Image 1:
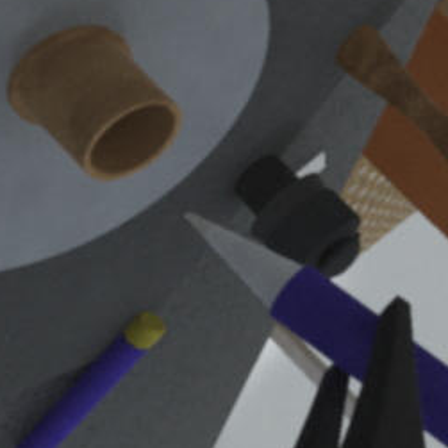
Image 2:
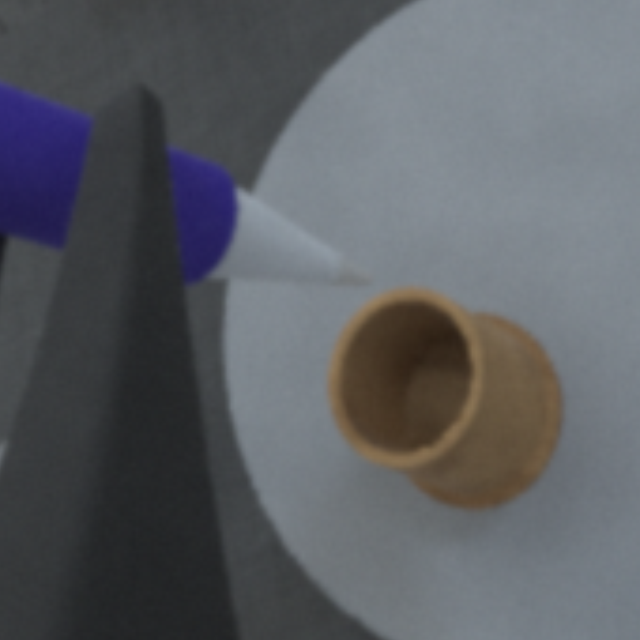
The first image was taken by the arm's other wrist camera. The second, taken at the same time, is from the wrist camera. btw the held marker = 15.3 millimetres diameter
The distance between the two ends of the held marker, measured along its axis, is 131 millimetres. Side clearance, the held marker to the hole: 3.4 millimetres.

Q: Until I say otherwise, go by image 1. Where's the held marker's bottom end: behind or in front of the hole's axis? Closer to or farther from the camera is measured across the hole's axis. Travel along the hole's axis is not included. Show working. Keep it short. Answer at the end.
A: Image 1: leading end at (187, 214), hole at (135, 141)
Image 2: leading end at (368, 281), hole at (402, 374)
Let g be the gap along the axis, d the offset away from image 1's camera, and s the offset to the right in image 1
s ≈ -3.2 mm
In image 1 it looks 20.2 mm out along the axis: 0.87 g + 0.49 d + 0.01 s = 20.2
In image 2 it looks -9.2 mm across the axis (down is positive): -0.97 d + 0.25 s = -9.2
Solving: g = 18.4 mm, d = 8.7 mm
=> behind
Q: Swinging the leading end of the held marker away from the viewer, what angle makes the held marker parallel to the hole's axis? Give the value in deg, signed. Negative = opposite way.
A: -5
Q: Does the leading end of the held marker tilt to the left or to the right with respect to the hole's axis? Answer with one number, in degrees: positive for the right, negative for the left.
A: -9
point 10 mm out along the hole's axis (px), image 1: (164, 170)
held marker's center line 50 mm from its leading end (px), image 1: (348, 332)
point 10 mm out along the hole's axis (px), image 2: (367, 357)
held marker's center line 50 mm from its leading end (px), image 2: (85, 186)
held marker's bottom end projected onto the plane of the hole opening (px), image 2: (432, 317)
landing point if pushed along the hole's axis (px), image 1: (137, 163)
